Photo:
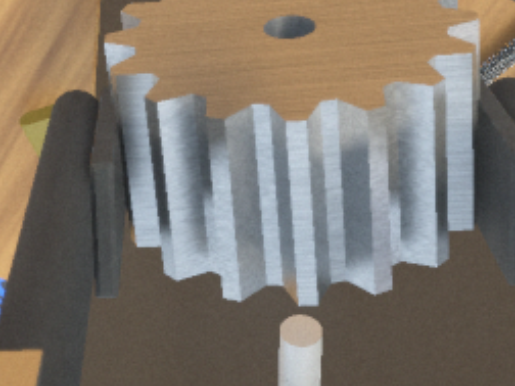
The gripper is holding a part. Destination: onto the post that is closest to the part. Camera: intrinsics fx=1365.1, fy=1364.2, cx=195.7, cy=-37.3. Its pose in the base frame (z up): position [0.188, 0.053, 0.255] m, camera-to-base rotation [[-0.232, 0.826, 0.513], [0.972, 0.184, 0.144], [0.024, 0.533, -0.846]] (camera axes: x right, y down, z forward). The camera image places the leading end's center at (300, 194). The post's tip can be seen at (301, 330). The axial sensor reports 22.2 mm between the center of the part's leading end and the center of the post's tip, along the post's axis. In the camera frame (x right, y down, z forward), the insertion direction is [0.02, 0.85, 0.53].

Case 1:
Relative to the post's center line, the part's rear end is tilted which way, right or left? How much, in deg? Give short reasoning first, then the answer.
Leading end at (300, 194)
20 mm back along its center line: (289, 31)
If it were straight, that would be at (305, 46)
The difference has a component of 15.8 px left
At about 9.74 px/mm, that's 15.8 / 9.74 = 1.6 mm
Its rear end leans asin(1.6 / 20) = 5° that way, so its leading end points right
Final answer: 5° left

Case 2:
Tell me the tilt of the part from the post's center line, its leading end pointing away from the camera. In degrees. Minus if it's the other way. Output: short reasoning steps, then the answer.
If it were straight, the part would be seen about 48° from end-on
It's seen about 57° from end-on
Its rear end leans 57 - 48 = 9° away from the camera, so its leading end points towards the camera
Final answer: -9

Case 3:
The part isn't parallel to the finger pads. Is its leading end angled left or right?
Right

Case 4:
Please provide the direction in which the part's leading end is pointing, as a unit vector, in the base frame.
[0.94, 0.31, 0.15]

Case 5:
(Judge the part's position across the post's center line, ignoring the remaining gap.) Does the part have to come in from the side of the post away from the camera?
No

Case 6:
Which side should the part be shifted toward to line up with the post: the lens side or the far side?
the far side

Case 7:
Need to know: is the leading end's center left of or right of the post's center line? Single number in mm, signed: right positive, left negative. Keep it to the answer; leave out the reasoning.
-0.5

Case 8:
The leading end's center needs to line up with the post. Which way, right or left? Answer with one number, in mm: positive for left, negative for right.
-0.5

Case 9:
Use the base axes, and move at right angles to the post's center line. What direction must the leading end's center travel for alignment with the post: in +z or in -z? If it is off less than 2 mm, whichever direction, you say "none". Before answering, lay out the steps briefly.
Move right ≈ 0.5 mm, along [-0.25, 0.96, 0.11]
Move away from the camera ≈ 0.8 mm, along [-0.03, 0.11, -0.99]
z: 0.5 × 0.11 + 0.8 × -0.99 = -0.7 mm
Final answer: none

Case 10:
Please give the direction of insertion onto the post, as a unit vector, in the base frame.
[0.97, 0.25, 0.00]

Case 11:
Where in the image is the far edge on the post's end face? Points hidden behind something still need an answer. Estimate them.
(301, 314)

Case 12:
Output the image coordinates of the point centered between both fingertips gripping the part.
(292, 138)

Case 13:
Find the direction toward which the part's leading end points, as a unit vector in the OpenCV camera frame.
[0.09, 0.91, 0.40]

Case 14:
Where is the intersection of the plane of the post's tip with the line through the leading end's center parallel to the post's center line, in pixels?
(296, 335)
